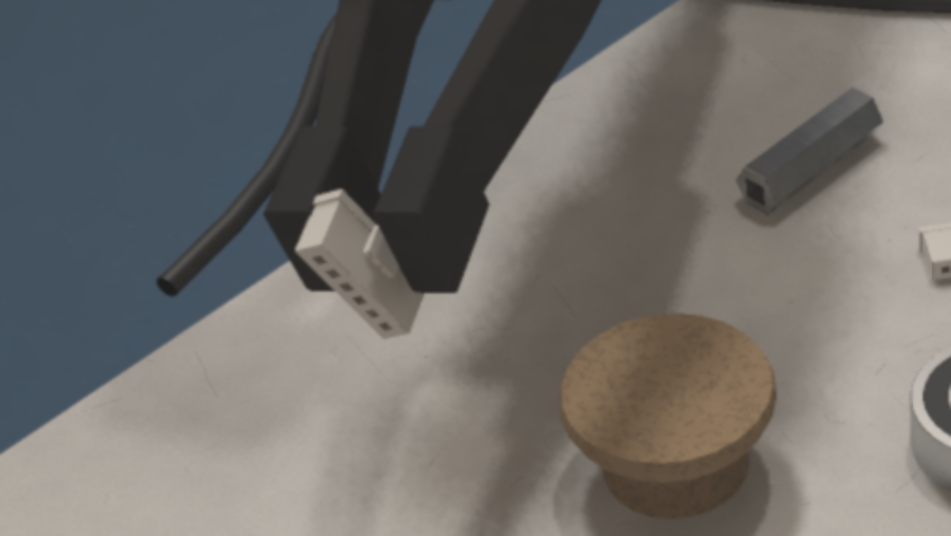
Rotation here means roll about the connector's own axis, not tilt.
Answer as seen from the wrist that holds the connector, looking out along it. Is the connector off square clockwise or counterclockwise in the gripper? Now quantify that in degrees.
Clockwise, 18°
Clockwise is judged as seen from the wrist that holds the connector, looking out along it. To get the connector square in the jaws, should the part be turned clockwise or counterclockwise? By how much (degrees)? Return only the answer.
Counterclockwise, 18°
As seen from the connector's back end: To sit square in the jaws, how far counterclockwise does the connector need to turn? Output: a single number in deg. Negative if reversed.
+18
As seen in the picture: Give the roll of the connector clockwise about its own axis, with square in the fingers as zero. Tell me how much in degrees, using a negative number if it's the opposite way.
-18
